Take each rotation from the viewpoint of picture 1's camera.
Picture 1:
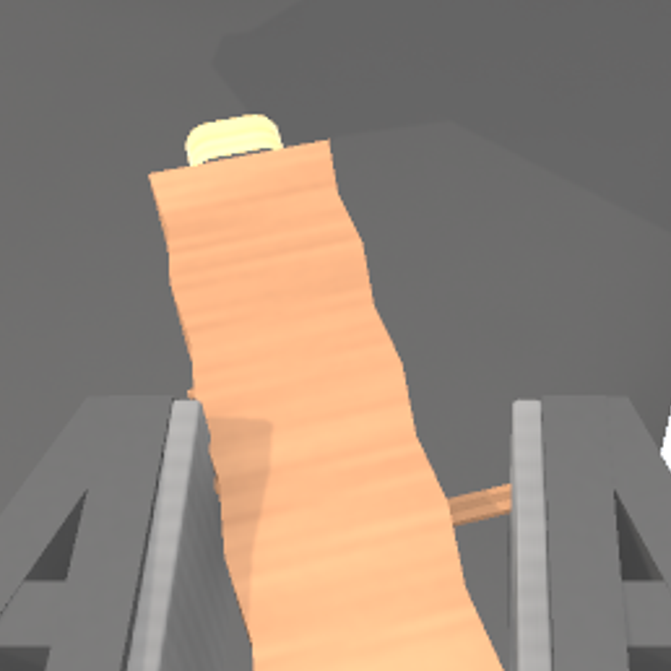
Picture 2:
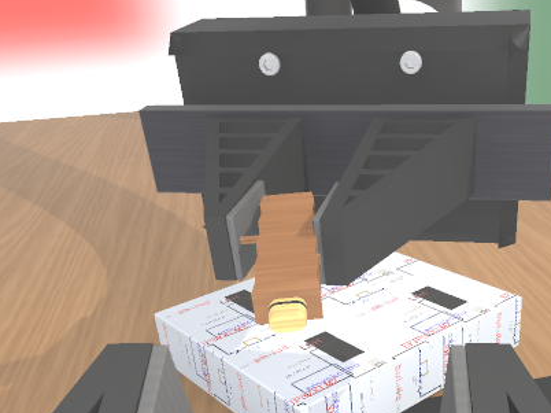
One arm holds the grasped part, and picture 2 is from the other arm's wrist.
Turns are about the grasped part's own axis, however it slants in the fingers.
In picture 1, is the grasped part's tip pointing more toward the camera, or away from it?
away

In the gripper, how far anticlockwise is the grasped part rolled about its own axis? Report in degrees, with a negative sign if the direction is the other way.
0
